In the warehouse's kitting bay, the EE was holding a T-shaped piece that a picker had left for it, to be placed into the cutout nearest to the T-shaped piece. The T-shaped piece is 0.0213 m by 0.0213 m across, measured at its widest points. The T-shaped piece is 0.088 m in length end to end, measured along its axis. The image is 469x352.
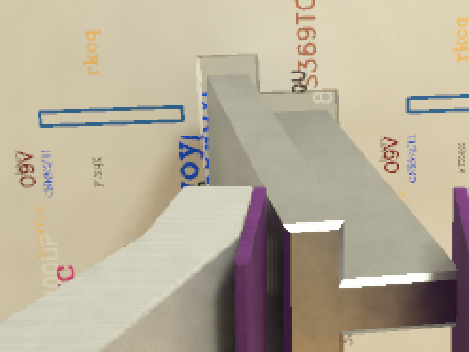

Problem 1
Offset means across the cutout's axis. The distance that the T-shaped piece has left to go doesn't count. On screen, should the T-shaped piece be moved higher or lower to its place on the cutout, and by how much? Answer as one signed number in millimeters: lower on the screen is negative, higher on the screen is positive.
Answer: +1 mm

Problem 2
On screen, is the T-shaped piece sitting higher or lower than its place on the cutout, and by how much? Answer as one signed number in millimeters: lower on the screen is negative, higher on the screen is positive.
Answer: -1 mm

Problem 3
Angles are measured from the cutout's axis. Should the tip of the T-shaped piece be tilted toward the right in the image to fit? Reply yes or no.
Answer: yes

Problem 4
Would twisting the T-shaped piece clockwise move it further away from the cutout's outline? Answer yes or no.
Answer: Yes

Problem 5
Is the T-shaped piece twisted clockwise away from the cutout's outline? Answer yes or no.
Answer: Yes

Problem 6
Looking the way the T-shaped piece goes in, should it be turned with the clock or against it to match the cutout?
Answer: Against it
